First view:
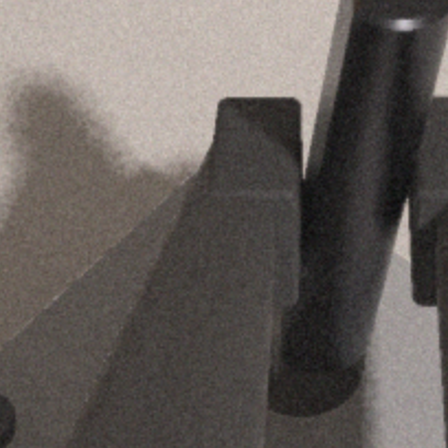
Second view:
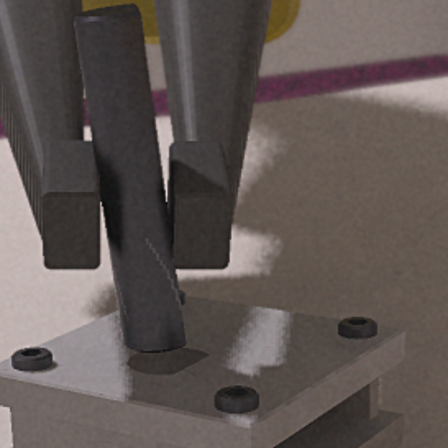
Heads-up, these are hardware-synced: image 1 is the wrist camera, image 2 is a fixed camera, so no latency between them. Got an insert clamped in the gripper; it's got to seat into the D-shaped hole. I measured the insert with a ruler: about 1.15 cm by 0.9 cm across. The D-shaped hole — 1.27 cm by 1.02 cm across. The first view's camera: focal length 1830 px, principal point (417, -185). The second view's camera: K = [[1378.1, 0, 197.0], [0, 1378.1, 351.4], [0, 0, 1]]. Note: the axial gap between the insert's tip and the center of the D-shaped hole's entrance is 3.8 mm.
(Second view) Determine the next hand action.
Tilt the insert's top 5° right and 2° farther from the camera, pivoting on its bottom. Roll it 38° clockwise, as seen from its top. Shift the insert 0.0010 m right and 0.0014 m farther from the camera. Then slide it straight in.
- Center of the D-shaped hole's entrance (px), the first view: (301, 360)
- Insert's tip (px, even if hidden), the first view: (313, 326)
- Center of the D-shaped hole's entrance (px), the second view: (169, 360)
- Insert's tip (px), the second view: (162, 339)
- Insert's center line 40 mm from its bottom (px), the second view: (123, 68)
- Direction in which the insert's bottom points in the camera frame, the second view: [0.12, 0.93, 0.35]
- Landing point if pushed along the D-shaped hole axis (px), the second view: (163, 364)
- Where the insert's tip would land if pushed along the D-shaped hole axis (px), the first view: (312, 348)

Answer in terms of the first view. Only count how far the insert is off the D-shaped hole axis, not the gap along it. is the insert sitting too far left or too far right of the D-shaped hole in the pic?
too far right

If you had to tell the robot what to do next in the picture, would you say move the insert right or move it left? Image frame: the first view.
I'd say move it left.

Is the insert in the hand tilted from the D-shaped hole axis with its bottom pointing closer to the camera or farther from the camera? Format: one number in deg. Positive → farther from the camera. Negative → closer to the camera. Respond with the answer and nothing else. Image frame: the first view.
-2

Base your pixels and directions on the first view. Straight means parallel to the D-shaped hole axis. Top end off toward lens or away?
away

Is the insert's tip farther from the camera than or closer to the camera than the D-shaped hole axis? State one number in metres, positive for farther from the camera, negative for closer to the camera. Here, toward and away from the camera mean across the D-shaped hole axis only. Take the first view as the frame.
0.0013

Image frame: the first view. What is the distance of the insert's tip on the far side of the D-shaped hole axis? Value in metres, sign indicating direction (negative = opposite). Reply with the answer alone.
0.0013
